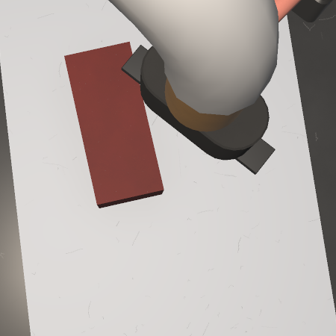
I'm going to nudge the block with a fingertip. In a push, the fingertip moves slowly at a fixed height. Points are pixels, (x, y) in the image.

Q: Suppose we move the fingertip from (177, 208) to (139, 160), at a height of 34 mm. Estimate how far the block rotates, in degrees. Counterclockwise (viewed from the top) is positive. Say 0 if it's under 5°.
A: 0
